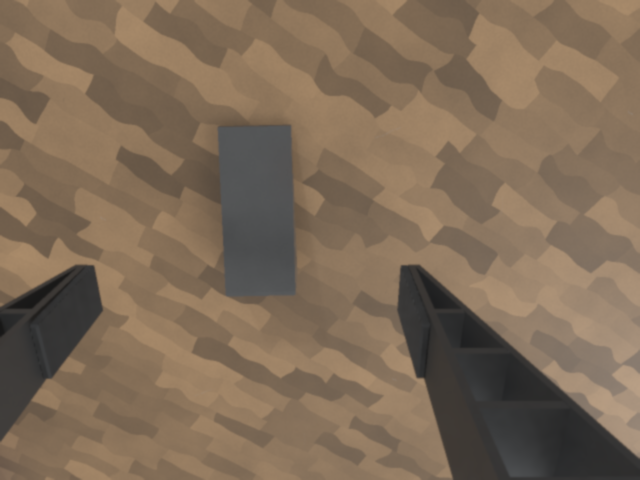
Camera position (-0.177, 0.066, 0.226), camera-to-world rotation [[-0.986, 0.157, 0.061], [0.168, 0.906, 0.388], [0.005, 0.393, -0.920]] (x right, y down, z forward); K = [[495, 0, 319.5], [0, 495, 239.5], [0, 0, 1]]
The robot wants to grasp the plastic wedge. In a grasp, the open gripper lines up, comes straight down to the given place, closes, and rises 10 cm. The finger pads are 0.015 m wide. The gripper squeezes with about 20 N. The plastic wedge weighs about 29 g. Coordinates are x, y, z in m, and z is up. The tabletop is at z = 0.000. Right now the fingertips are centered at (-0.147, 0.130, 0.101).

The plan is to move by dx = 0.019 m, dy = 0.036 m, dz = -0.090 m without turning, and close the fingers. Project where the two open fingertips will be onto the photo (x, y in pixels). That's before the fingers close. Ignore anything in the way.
(161, 269) and (338, 269)

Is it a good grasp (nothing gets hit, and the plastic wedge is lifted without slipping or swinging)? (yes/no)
yes

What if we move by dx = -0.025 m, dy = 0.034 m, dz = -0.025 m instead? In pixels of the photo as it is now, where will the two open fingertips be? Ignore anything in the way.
(228, 325) and (468, 325)

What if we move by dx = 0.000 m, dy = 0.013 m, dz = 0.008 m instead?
(104, 340) and (407, 340)

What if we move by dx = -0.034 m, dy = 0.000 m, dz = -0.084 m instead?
(250, 184) and (446, 184)
